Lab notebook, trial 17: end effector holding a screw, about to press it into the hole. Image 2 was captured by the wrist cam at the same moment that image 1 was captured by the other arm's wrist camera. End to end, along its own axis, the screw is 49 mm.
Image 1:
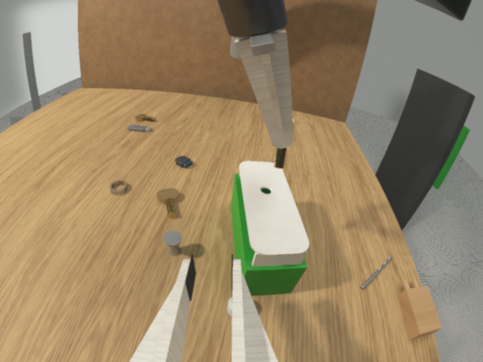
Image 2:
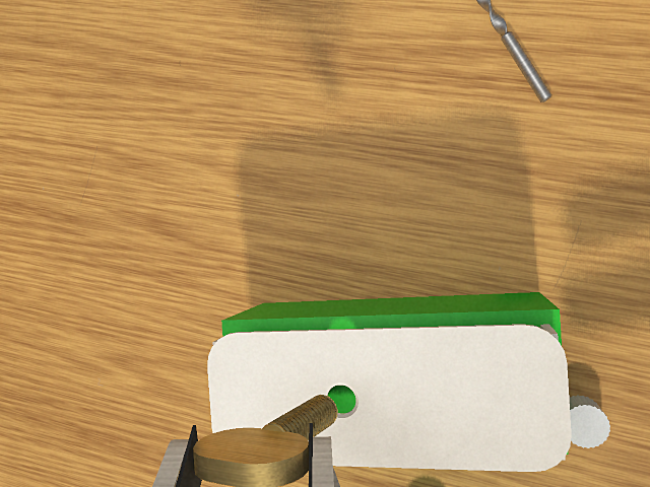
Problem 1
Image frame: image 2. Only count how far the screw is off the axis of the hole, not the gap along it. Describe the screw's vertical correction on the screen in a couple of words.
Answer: Move it down

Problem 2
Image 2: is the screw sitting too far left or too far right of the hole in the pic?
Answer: too far right

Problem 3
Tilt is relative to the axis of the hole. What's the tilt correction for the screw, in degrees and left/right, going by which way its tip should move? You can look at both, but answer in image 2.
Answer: 15° left

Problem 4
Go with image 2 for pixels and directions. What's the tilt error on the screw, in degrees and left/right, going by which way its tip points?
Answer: 15° right
